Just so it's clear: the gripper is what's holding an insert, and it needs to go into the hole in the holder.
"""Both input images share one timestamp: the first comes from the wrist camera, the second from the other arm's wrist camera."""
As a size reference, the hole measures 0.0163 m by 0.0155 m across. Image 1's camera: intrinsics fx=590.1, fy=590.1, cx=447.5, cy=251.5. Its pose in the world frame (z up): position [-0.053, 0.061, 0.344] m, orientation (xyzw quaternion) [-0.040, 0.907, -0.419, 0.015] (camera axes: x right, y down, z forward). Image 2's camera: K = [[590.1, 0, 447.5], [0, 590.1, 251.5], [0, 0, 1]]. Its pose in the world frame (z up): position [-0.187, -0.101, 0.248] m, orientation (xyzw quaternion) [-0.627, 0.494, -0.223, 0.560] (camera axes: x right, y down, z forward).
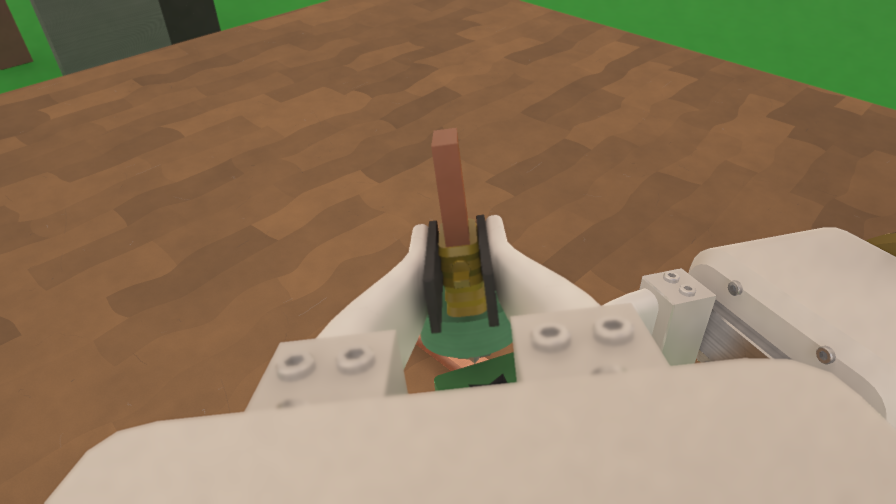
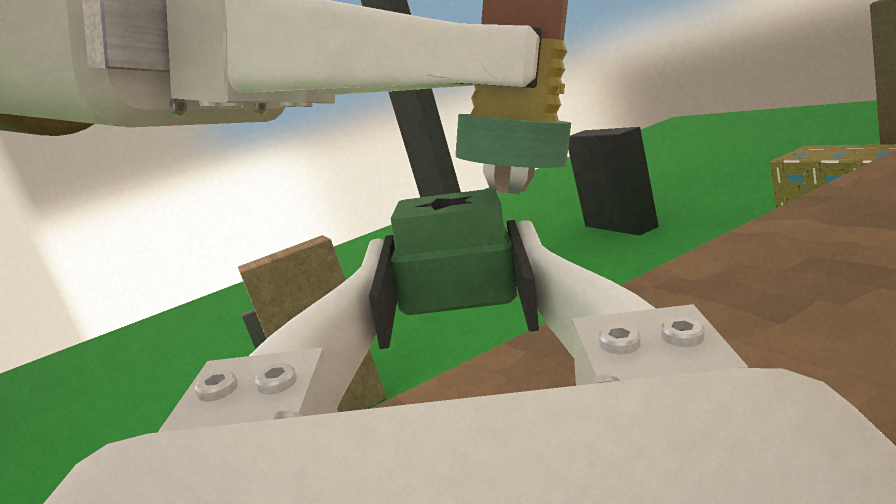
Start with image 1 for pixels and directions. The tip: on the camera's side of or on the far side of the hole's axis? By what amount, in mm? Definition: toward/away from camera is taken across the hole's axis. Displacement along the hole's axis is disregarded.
14.7 mm to the far side
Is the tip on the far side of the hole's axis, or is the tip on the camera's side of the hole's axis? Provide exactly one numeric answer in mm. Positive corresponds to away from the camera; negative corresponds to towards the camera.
+14.7
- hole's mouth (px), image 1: (496, 396)
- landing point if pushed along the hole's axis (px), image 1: (474, 357)
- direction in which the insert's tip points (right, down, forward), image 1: [0.13, 0.92, 0.38]
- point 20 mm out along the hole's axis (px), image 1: (494, 336)
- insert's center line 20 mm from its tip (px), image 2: (515, 109)
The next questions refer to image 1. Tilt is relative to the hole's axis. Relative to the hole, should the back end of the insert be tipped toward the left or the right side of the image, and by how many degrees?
Toward the right side, 4 degrees
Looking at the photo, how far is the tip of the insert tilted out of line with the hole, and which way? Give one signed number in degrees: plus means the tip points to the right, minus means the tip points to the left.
4°
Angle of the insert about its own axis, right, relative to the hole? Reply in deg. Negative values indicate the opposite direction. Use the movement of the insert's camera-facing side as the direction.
-19
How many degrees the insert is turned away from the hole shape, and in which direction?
19° clockwise
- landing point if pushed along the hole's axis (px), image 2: (507, 195)
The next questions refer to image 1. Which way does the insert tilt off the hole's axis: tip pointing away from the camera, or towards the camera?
towards
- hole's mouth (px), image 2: (446, 202)
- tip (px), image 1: (474, 354)
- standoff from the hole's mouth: 1.0 mm
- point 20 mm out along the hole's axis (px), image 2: (435, 122)
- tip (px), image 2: (507, 191)
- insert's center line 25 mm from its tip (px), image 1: (462, 271)
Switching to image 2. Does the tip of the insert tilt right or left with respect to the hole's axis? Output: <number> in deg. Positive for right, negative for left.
-11
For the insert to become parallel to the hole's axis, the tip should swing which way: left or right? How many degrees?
11° right
